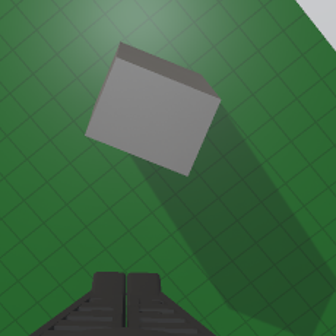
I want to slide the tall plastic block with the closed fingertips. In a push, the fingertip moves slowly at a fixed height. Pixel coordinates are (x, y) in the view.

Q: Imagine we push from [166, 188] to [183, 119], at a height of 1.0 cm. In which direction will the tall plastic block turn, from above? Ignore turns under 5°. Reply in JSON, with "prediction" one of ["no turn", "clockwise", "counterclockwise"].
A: {"prediction": "counterclockwise"}
